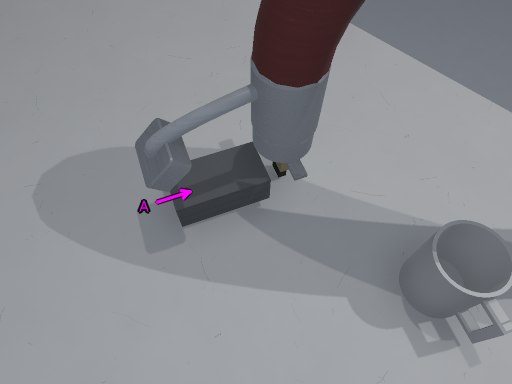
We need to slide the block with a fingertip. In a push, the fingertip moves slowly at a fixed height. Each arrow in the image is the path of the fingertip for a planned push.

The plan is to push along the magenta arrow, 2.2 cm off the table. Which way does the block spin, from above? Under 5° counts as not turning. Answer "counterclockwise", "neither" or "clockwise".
neither

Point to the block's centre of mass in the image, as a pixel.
(217, 183)
